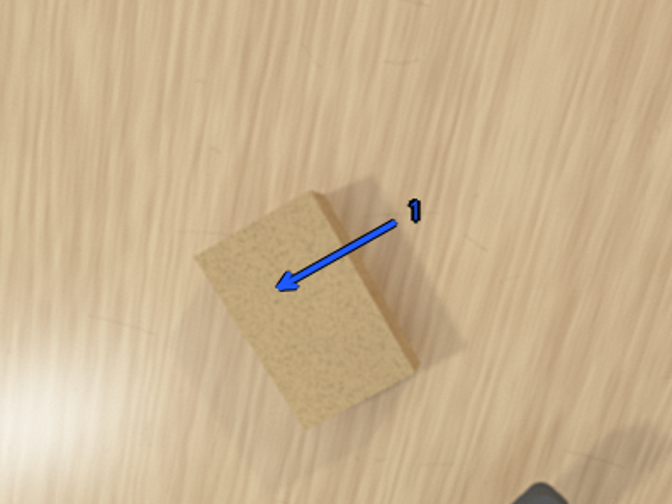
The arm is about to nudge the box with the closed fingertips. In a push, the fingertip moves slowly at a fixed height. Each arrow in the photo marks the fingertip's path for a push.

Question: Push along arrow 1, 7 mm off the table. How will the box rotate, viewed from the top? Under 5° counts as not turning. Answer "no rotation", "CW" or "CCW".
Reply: CCW
